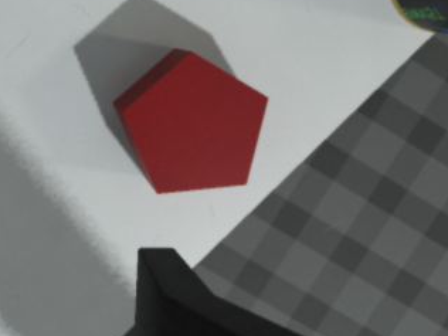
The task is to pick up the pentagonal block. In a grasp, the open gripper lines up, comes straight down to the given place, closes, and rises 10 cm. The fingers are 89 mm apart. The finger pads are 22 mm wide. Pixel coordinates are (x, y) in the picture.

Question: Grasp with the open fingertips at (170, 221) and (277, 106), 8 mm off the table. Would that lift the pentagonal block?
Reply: No.
